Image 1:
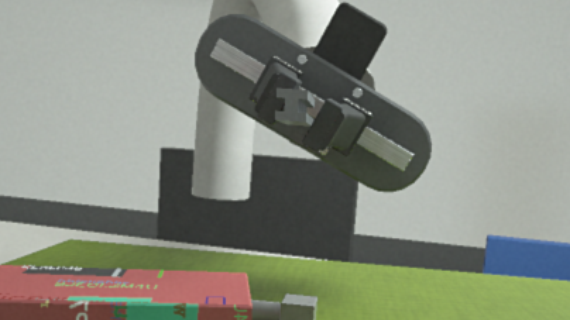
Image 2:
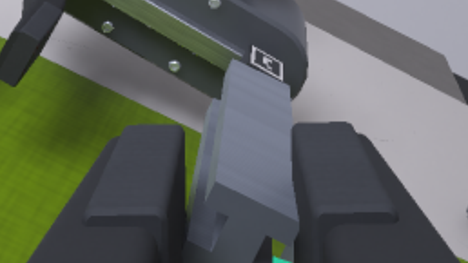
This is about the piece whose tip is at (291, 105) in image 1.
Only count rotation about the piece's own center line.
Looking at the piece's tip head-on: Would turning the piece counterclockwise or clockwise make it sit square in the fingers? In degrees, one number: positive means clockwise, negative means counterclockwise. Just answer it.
26
